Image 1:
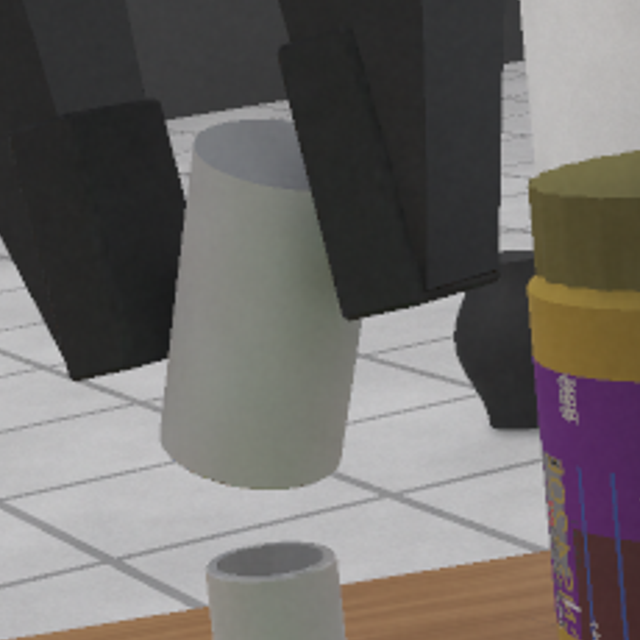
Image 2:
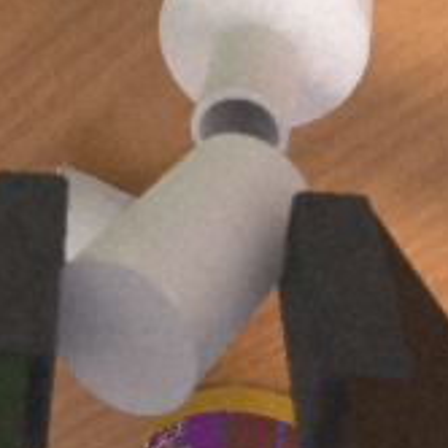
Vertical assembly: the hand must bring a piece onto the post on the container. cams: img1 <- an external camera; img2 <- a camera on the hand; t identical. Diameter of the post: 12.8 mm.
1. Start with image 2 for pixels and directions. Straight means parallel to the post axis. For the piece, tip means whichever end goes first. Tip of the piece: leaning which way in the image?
Right

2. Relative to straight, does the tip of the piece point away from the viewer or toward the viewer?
away

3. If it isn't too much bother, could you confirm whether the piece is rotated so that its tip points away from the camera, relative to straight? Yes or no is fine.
Yes

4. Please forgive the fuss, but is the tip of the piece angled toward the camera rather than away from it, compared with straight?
No

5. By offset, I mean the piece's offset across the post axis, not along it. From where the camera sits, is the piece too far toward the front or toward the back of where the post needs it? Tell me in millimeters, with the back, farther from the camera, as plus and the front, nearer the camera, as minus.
+2.2 mm

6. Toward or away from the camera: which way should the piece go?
Toward the camera

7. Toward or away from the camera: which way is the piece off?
Away from the camera

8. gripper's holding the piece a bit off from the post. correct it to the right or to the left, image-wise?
to the left

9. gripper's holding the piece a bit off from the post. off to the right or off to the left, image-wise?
to the right

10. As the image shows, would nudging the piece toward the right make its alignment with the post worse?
Yes
